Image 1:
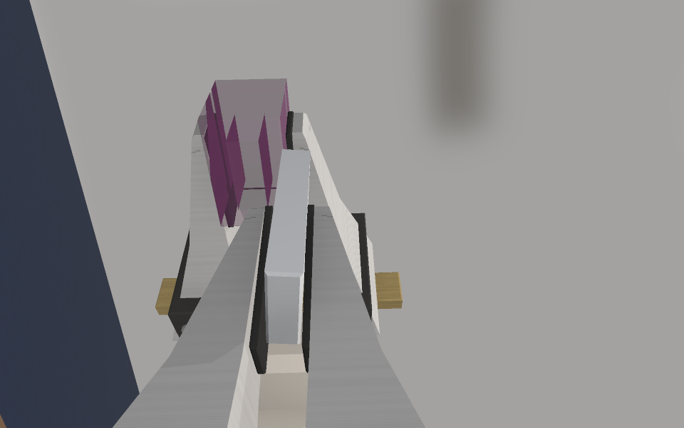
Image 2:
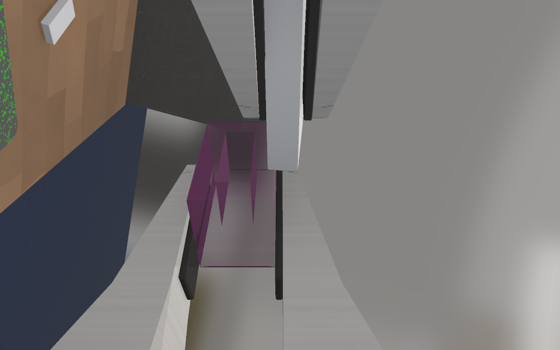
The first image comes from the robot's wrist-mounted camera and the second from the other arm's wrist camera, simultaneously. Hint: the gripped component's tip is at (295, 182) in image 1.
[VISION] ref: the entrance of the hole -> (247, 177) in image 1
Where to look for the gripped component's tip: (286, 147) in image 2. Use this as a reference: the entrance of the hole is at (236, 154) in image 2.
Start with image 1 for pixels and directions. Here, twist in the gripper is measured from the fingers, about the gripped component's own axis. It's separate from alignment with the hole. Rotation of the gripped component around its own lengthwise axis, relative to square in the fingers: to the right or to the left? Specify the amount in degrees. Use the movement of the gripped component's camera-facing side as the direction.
6 deg right

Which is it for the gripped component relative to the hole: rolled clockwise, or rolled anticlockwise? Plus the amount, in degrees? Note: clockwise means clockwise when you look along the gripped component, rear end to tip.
6 deg clockwise

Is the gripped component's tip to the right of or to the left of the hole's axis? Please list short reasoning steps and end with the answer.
Tip at (295, 182), hole at (247, 177)
Gap along the axis ≈ 2.4 mm
Pushed straight in, it lands at (296, 177)
Its miss has a component of 47.7 px to the right
Scale that way ≈ 4.24 px/mm
Offset = 47.7 / 4.24 = 11.2 mm
Answer: Right
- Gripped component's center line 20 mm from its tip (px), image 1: (290, 238)
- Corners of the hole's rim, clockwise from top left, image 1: (225, 141), (258, 141), (267, 209), (238, 210)
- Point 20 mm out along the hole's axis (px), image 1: (235, 231)
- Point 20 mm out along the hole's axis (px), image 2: (229, 74)
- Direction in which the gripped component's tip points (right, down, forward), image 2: [0.00, 0.77, 0.64]
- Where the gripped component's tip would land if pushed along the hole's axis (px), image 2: (286, 155)

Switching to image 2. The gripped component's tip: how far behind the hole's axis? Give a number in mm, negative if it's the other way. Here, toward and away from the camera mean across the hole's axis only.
-0.9

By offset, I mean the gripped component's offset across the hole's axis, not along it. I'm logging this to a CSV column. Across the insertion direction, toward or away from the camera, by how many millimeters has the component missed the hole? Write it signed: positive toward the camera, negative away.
0.9
